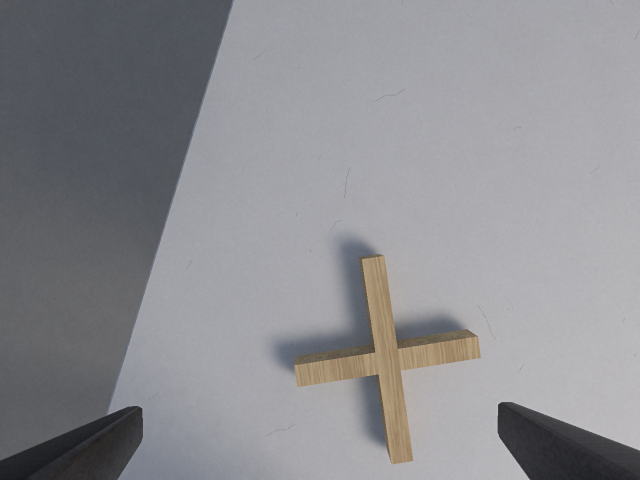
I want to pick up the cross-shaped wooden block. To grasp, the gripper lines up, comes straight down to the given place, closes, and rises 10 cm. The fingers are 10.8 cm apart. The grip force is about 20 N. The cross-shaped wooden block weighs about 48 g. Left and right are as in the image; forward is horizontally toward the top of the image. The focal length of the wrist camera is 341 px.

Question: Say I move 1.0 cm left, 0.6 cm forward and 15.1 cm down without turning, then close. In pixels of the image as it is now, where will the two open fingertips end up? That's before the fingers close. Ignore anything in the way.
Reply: [229, 297] and [374, 296]

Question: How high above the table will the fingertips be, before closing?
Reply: 1.2 cm

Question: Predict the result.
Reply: A finger hits the cross-shaped wooden block on the way in.
